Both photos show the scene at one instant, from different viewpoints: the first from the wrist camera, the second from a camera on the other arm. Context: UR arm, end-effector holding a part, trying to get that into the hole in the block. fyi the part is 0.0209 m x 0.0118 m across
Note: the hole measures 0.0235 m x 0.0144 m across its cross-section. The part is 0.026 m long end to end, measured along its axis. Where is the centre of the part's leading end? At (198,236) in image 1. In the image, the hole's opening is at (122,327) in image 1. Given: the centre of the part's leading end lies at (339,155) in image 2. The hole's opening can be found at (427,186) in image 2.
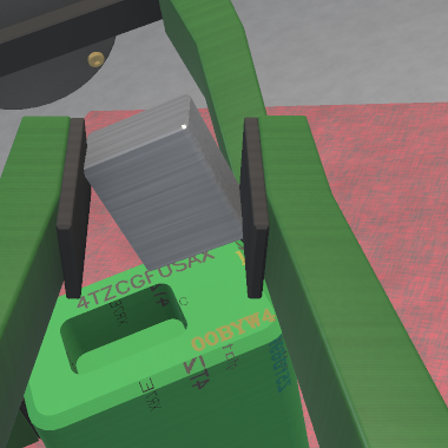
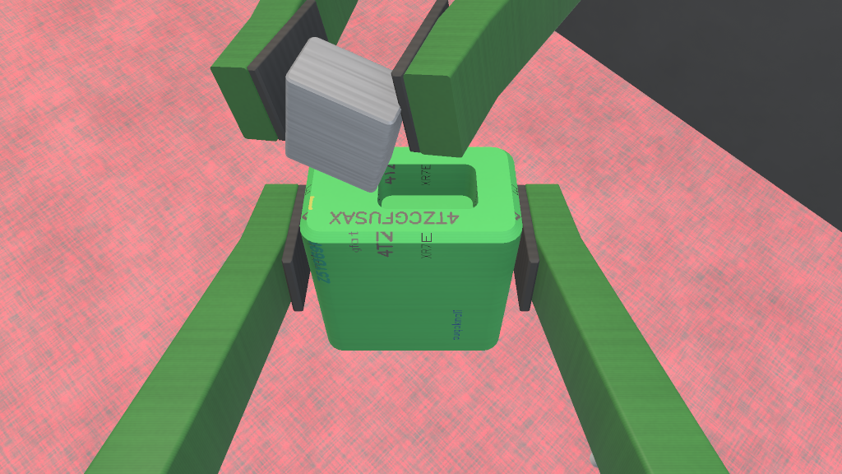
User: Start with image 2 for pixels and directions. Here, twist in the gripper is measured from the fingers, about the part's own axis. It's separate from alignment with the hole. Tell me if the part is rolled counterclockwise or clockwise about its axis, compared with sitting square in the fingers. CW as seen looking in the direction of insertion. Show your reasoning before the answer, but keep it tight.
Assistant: Across its leading end, its midline runs from (297,136) to (381,173)
Square in the fingers, that would run from (296,138) to (382,171)
So it's rolled about 3° clockwise
So: clockwise
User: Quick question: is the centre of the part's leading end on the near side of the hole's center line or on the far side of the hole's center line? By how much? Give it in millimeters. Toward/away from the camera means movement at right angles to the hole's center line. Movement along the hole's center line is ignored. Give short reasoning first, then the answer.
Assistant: Image 2: leading end at (339,155), hole at (427,186)
Image 1: leading end at (198,236), hole at (122,327)
Let g be the gap along the axis, d the offset away from image 2's camera, and s the offset to the right in image 2
s ≈ -19.5 mm
In image 2 it looks 6.5 mm out along the axis: 0.68 g + 0.73 d + 0.07 s = 6.5
In image 1 it looks 10.4 mm out along the axis: 0.65 g - 0.75 d - 0.06 s = 10.4
Solving: g = 12.8 mm, d = -1.2 mm
So: near side, 1.2 mm
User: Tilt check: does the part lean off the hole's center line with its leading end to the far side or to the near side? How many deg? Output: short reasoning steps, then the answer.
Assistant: Leading end at (339,155)
20 mm back along its center line: (348,97)
If it were straight, that would be at (328,79)
The difference has a component of 15.5 px to the near side
At about 3.37 px/mm, that's 15.5 / 3.37 = 4.6 mm
Its tail end leans asin(4.6 / 20) = 13° that way, so its leading end points to the far side
So: far side, 13°
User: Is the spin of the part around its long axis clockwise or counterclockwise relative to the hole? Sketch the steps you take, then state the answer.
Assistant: Across its leading end, its midline runs from (297,136) to (381,173)
Matched to the hole, that would run from (292,148) to (385,161)
So it's rolled about 19° clockwise
So: clockwise
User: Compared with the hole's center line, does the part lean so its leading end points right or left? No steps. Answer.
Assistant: left
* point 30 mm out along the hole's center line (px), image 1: (80,218)
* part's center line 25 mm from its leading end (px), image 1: (135,132)
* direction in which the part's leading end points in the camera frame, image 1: [0.44, 0.74, 0.50]
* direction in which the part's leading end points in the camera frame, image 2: [-0.20, 0.41, 0.89]
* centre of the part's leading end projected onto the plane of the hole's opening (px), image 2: (345,194)
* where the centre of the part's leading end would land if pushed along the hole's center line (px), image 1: (210,280)
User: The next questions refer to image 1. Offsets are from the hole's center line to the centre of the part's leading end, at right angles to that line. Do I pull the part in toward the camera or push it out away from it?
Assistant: Pull it in toward the camera, 4.3 mm.
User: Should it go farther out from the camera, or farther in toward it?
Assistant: Farther in toward the camera, 4.3 mm.
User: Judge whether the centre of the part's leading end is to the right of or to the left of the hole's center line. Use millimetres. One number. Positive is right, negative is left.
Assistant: 19.0
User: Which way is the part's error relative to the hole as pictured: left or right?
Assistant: Right
